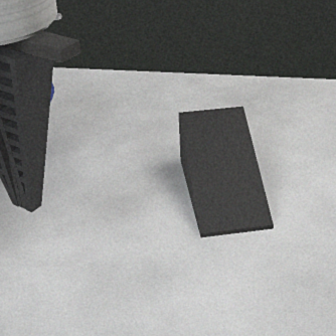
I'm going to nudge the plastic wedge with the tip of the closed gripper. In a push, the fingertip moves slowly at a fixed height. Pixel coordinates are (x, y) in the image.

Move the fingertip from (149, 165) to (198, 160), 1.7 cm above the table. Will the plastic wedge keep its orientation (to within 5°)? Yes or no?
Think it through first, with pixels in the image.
In the image, it goes mostly right.
The center of mass is at (219, 165). Projected to the push's height, it's at (219, 159).
The push's line passes through the center of mass.
Pushing right, through the center of mass, slides it with almost no turn.
Answer: Yes
